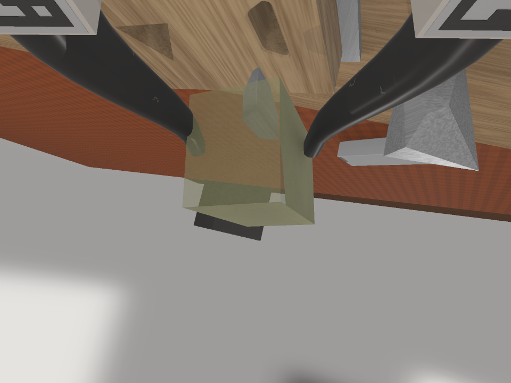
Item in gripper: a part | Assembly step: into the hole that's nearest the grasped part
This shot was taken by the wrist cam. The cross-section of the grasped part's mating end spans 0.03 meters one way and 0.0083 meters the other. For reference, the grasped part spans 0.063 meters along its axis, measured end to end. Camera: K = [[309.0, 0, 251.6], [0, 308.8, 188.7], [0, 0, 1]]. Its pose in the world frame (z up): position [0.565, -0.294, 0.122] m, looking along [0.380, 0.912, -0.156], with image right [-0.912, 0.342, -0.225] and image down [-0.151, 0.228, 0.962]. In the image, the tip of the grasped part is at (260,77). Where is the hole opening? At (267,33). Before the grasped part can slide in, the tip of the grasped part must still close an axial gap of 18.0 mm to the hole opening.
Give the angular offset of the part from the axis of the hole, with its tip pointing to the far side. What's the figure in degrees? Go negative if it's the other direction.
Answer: 5
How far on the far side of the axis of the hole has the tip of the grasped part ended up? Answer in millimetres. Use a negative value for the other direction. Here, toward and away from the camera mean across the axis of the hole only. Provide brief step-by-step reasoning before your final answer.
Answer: Tip at (260,77), hole at (267,33)
Gap along the axis ≈ 18.0 mm
Pushed straight in, it lands at (269,41)
Its miss has a component of 7.4 px to the far side
Scale that way ≈ 1.43 px/mm
Offset = 7.4 / 1.43 = 5.2 mm
Answer: 5.2
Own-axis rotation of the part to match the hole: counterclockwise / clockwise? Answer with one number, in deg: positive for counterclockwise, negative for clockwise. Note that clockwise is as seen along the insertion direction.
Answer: -1
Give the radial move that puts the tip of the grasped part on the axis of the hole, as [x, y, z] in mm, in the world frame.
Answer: [-1.0, -5.3, 0.0]
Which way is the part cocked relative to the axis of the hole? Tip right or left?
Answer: left
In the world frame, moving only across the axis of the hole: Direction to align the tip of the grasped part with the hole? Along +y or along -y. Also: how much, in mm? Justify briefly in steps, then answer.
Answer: Move right ≈ -1.5 mm, along [-0.90, 0.45, 0.00]
Move to the far side ≈ -5.2 mm, along [0.45, 0.90, 0.00]
y: -1.5 × 0.45 + -5.2 × 0.9 = -5.4 mm
Answer: -y, 5.4 mm
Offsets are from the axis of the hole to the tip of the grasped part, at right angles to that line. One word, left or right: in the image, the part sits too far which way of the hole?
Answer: right
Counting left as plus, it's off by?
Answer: -1.5 mm
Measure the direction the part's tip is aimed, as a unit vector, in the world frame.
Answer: [0.22, -0.01, -0.97]
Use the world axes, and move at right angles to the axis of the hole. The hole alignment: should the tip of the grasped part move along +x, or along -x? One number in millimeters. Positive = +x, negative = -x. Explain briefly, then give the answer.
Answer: Move right ≈ -1.5 mm, along [-0.90, 0.45, 0.00]
Move to the far side ≈ -5.2 mm, along [0.45, 0.90, 0.00]
x: -1.5 × -0.9 + -5.2 × 0.45 = -1.0 mm
Answer: -1.0
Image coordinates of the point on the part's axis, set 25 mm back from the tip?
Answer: (260,128)
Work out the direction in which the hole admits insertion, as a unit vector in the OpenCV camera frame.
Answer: [0.22, -0.96, 0.16]
